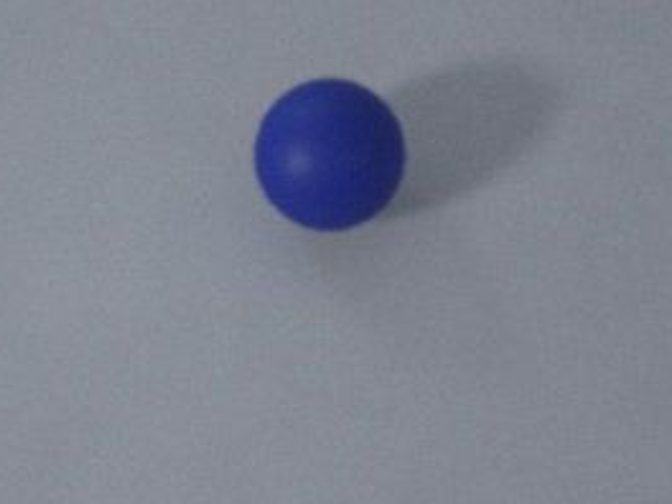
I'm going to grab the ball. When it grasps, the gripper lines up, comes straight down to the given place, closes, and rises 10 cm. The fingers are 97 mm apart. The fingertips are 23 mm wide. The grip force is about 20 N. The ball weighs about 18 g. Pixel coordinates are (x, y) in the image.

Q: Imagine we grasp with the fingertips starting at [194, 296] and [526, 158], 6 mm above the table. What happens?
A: It's held firmly, and lifts cleanly.
